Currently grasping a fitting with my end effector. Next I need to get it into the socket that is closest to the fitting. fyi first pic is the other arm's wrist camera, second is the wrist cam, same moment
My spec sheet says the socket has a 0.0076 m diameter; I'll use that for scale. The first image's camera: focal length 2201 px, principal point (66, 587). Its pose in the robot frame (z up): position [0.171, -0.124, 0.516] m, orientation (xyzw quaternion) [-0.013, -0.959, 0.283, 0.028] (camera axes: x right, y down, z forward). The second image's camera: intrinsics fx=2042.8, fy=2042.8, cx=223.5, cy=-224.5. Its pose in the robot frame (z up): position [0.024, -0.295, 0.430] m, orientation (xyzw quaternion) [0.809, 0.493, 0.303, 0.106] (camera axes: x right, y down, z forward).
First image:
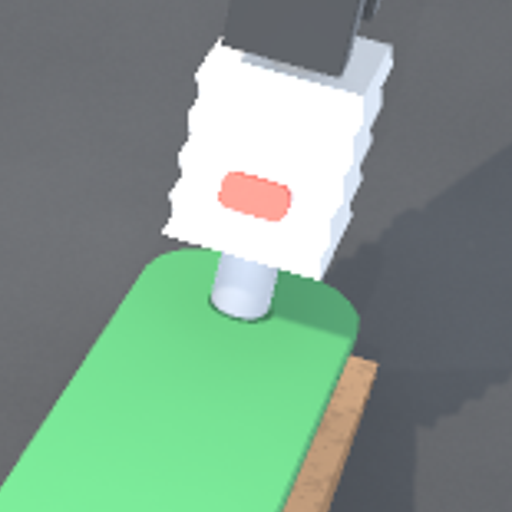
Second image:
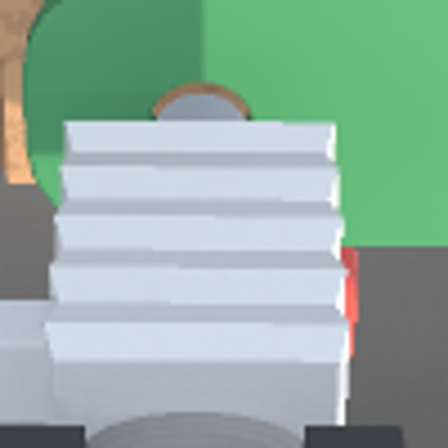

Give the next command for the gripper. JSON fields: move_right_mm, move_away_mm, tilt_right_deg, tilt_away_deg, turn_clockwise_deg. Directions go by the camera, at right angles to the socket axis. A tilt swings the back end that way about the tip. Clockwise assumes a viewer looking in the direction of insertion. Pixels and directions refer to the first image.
{"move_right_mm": 0.2, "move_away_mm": 0.0, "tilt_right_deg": 0, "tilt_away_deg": 0, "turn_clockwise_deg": 0}

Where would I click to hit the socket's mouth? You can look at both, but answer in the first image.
(240, 305)

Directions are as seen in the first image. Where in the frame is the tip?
(239, 304)

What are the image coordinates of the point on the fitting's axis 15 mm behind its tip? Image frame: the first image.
(268, 188)

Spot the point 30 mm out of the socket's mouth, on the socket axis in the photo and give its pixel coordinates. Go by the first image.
(300, 65)

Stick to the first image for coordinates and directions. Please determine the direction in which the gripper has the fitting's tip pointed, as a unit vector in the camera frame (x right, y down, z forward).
[-0.17, 0.80, 0.57]

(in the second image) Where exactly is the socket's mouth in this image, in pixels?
(200, 123)

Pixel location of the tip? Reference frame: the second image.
(200, 126)

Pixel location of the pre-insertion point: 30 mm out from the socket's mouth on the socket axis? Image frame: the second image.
(195, 434)

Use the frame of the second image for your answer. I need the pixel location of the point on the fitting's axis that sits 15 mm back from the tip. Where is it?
(198, 268)

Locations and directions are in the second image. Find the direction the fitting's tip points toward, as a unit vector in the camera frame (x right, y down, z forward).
[0.00, -0.51, 0.86]

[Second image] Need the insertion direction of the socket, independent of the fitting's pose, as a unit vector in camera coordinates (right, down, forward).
[0.00, -0.51, 0.86]

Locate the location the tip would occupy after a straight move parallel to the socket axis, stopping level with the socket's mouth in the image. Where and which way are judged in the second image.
(200, 125)

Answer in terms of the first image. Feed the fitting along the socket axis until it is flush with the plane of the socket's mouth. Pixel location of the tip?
(239, 305)
